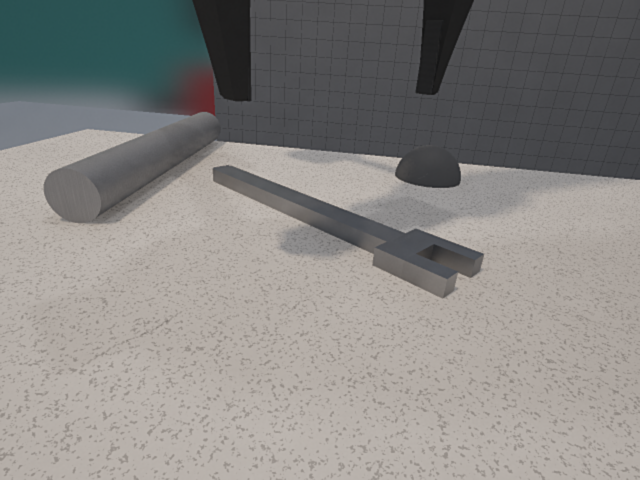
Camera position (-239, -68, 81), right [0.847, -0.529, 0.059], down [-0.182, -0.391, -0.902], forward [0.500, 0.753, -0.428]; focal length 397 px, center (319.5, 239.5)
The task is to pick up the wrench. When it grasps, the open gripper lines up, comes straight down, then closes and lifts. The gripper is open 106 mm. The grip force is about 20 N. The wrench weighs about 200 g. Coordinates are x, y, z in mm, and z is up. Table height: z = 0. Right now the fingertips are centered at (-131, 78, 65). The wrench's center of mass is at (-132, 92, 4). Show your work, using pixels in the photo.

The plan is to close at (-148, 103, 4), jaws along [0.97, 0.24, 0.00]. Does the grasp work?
Open fingertips: (192, 241) and (350, 193)
Their height above the table: 4 mm
Way in: clear.
The fingers overlap it by 5 mm from their tips.
Width at the pads: 15 mm
Once gripped, the pads press on it head-on.
Weight: about 200 g
Center of mass: (322, 215), 14 mm horizontally from the middle of where it's gripped
The pads can hold that.
Answer: Yes.
